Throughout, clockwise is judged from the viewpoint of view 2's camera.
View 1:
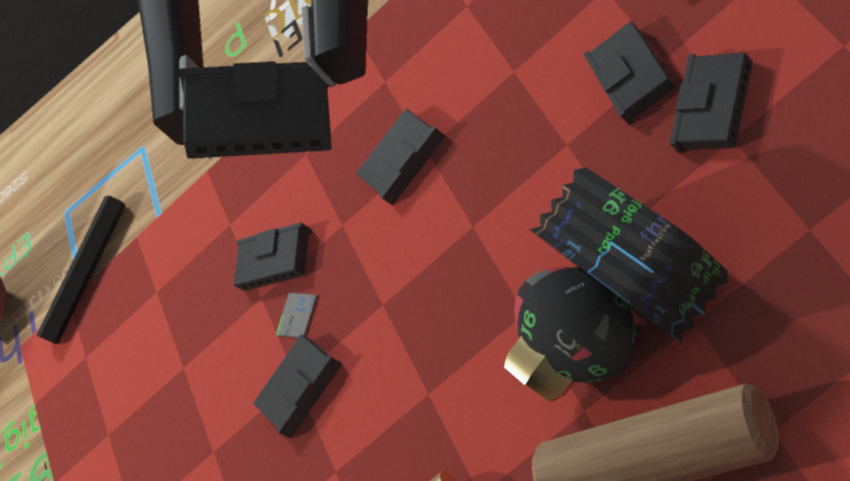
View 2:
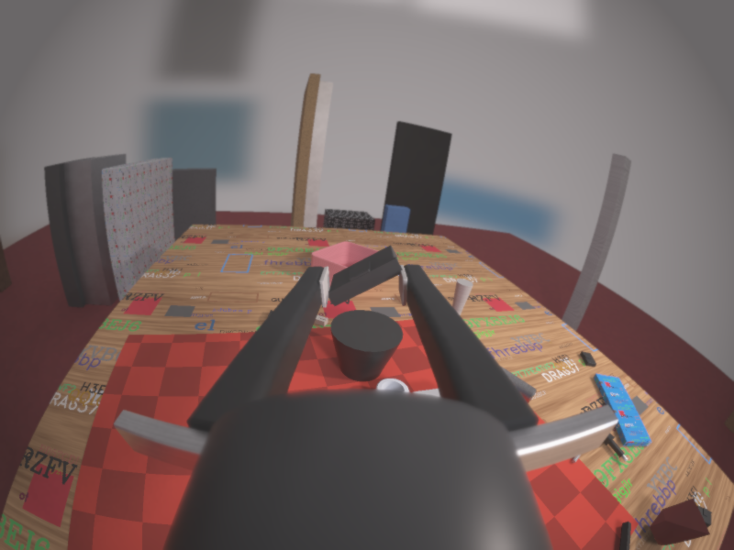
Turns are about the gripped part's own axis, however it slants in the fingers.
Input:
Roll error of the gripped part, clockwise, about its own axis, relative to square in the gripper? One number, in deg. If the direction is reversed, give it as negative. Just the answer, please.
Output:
-28
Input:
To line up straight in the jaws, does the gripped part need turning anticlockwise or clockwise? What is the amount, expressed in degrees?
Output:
28 deg clockwise
